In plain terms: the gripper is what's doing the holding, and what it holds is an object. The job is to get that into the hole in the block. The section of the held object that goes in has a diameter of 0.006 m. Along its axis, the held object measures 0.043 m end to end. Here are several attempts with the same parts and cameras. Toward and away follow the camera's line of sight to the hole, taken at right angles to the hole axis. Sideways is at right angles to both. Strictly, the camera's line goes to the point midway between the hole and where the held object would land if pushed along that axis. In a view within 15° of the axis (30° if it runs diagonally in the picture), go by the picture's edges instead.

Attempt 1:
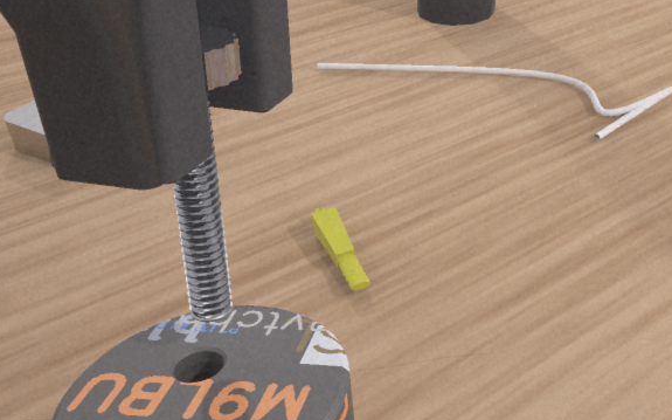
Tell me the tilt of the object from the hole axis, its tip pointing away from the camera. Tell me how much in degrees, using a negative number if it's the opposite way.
-1

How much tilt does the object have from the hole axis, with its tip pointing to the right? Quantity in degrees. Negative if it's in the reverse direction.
-3

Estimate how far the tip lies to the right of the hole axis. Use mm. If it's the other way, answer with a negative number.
+3

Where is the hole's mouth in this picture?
(198, 364)

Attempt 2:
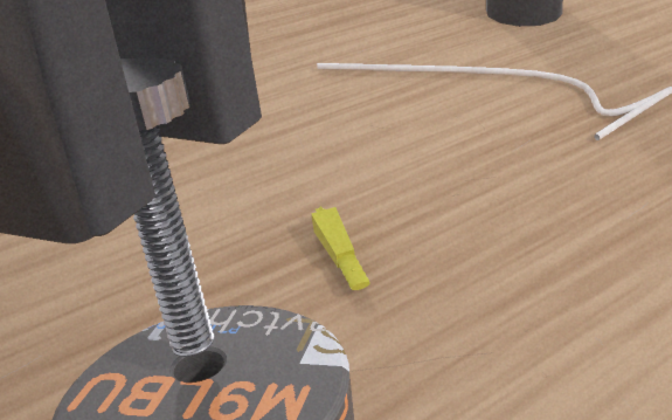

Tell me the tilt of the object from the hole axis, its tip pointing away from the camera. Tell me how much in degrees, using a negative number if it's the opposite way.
-1

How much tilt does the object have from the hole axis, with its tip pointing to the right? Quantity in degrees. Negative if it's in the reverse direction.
+2

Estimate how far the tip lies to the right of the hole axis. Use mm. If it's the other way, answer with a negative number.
0

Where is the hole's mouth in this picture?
(198, 364)

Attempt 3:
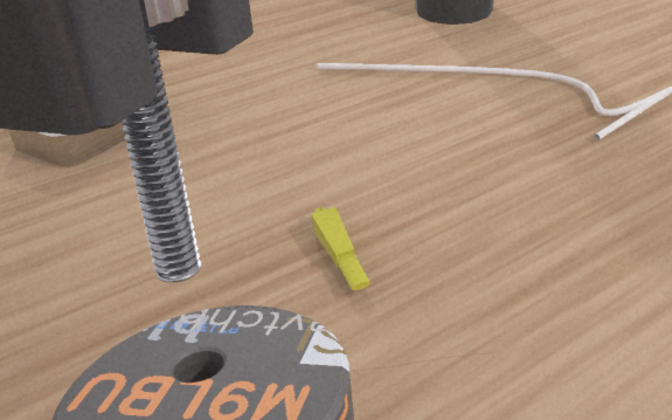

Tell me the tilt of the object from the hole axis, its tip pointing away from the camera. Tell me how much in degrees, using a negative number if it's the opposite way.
0

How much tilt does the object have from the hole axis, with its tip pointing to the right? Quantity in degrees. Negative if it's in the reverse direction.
0

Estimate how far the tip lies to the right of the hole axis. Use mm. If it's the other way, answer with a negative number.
0

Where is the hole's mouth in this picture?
(198, 364)

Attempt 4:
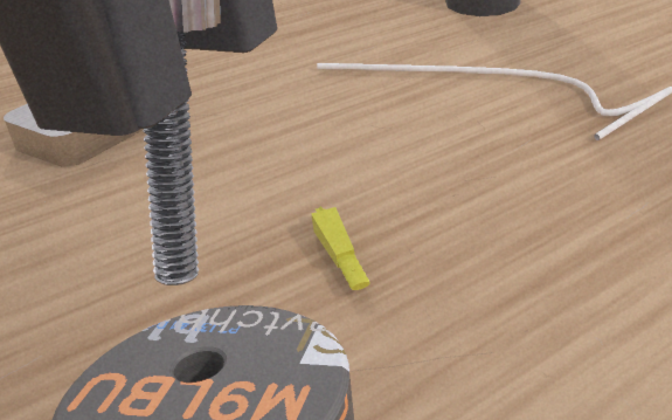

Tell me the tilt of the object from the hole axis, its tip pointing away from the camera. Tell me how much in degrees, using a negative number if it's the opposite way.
-4

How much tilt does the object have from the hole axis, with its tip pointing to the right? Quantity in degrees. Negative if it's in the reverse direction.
-7

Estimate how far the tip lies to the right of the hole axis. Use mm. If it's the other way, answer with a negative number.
0

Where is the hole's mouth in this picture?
(198, 364)
